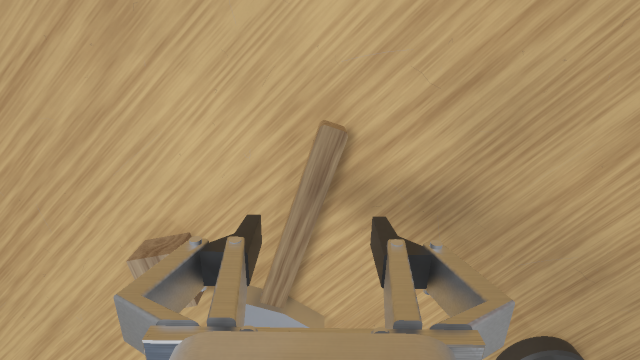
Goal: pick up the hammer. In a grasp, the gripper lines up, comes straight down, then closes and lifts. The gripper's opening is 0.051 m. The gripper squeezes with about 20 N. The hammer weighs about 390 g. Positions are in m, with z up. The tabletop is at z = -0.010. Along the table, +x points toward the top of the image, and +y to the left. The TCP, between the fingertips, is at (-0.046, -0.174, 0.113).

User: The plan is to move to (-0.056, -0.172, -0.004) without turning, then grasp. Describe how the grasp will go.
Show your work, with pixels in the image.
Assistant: Open fingertips: (283, 167) and (348, 168)
Their height above the table: 0.006 m
Way in: clear.
The fingers overlap it by 0.013 m from their tips.
Width at the pads: 0.027 m
Once gripped, the pads press on it about 15° from head-on.
Weight: about 390 g
Center of mass: (268, 301), 0.134 m horizontally from the middle of where it's gripped
That's more twist than the pads can resist.
Answer: It swings in the fingers, since they grip too far from its center of mass.

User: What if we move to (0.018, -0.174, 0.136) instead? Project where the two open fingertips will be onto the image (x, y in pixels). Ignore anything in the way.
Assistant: (238, 93) and (391, 96)

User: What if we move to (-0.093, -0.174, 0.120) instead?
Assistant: (264, 320) and (368, 321)

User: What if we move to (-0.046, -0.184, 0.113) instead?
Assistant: (284, 229) and (393, 231)

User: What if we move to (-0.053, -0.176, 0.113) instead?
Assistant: (267, 241) and (375, 243)

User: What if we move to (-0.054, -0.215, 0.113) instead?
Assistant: (348, 244) and (456, 245)

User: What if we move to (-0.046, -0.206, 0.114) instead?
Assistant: (330, 230) and (440, 232)

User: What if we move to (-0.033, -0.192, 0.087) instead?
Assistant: (302, 182) and (400, 184)
